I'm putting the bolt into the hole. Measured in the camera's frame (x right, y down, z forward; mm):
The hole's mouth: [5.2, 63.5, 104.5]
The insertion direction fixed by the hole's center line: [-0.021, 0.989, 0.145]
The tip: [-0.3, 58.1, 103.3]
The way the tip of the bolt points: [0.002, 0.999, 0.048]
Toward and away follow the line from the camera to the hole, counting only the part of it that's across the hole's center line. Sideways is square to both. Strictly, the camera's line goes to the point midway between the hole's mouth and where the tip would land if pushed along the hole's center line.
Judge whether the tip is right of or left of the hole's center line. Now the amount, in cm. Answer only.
0.55 cm left
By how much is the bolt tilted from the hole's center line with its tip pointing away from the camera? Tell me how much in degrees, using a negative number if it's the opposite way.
-5.5
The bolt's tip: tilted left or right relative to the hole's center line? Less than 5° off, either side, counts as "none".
none
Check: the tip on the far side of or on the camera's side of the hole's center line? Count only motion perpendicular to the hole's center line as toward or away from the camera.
camera's side
